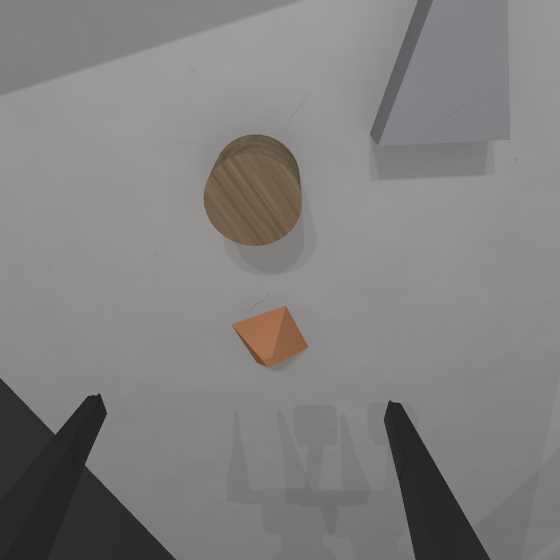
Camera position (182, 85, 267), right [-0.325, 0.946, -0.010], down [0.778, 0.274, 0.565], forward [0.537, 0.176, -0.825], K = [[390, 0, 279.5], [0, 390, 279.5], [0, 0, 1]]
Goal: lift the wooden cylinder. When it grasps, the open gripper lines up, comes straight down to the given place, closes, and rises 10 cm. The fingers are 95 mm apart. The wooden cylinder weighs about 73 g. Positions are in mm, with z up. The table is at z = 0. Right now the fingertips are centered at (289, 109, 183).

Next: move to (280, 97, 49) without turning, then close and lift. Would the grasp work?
No.

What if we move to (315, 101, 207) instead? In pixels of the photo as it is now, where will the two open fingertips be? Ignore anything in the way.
(44, 510) and (342, 516)

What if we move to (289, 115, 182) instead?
(124, 403) and (401, 410)

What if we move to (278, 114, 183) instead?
(123, 386) and (416, 393)

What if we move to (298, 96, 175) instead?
(76, 391) and (339, 398)

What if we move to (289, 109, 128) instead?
(150, 303) and (360, 308)

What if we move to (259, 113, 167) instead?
(145, 310) and (432, 317)
